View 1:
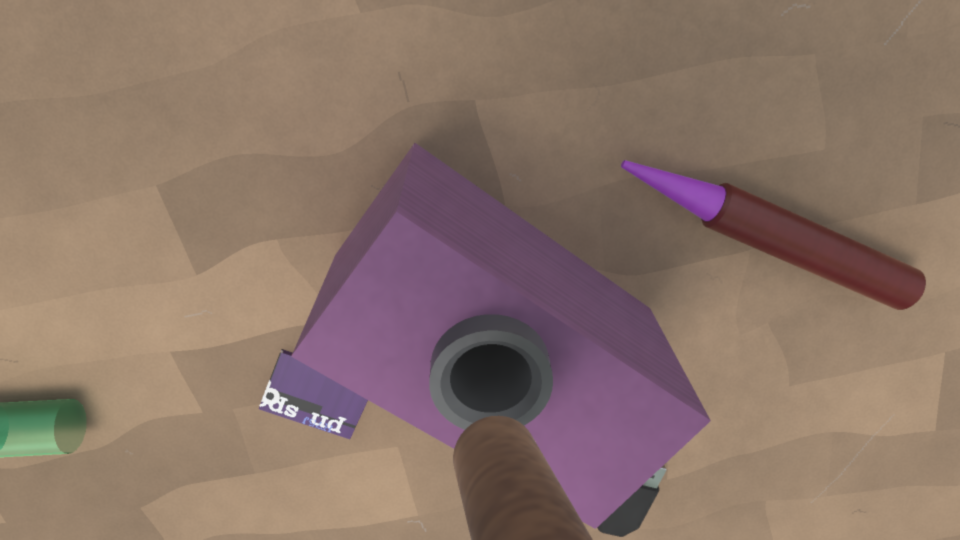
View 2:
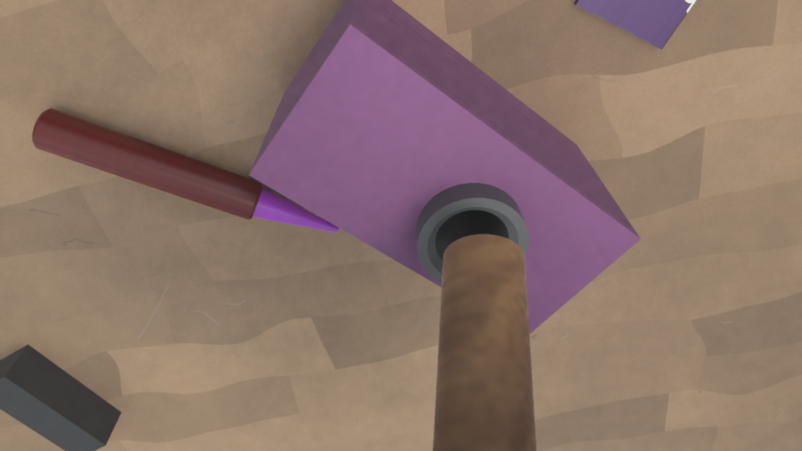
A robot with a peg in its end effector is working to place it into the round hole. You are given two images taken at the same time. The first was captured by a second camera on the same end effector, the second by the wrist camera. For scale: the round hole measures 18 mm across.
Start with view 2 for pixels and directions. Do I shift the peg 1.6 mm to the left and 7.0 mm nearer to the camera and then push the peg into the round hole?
No. That move goes the wrong way. Tilt the peg's tail end 11 degrees to the right and 16 degrees nearer to the camera, pivoting on its tip. Move the peg 1.6 mm to the left and 7.0 mm further from the camera. Then slide it straight in.
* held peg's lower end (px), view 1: (495, 456)
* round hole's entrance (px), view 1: (491, 384)
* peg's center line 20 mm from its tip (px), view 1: (513, 502)
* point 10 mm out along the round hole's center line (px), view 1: (493, 412)
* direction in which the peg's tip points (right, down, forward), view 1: [-0.14, -0.12, 0.98]
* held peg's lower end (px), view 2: (483, 259)
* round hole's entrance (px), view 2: (472, 246)
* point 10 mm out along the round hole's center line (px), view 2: (478, 271)
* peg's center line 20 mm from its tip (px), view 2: (483, 345)
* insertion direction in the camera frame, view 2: [-0.03, -0.55, 0.84]
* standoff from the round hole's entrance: 14.9 mm
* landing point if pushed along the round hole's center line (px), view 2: (474, 221)
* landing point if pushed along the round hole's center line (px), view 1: (492, 411)
